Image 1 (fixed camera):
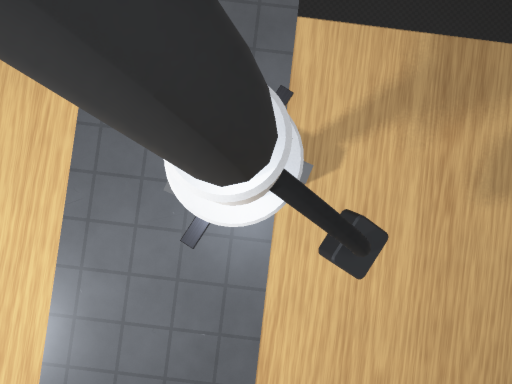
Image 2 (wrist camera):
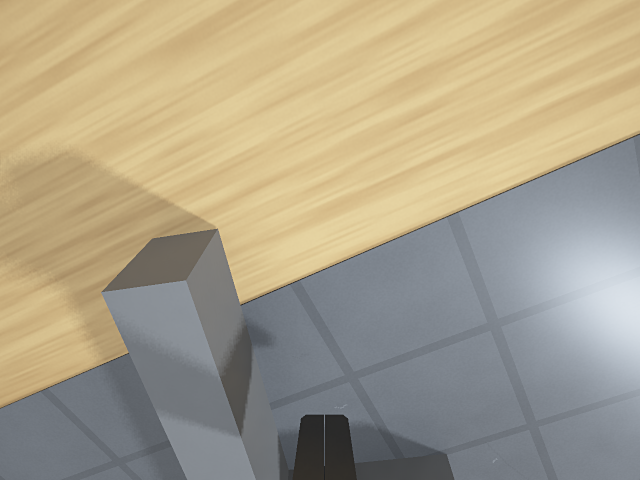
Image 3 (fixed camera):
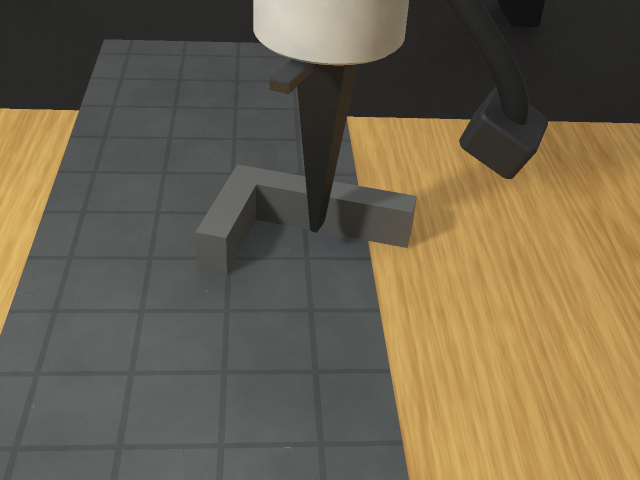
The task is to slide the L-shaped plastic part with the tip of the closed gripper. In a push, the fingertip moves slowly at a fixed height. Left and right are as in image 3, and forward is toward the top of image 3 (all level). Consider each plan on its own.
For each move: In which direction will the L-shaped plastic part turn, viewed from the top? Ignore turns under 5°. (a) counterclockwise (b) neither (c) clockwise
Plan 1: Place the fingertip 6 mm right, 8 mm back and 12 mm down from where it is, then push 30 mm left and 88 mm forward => a
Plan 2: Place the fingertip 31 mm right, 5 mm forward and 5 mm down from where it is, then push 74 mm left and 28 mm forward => b
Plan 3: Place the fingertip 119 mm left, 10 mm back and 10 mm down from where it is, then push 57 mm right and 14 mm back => a
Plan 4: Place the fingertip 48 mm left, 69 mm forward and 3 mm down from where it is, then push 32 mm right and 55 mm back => a
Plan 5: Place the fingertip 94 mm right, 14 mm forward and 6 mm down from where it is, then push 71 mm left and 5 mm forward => b
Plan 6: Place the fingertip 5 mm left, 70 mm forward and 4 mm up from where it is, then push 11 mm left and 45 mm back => b
